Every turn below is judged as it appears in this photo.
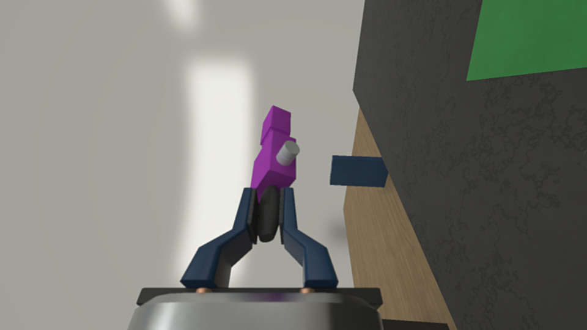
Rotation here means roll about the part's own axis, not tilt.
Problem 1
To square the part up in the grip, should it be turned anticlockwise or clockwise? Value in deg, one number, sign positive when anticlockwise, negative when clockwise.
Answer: 27

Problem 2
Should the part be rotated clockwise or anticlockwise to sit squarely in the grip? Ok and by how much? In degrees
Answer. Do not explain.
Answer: 27° anticlockwise
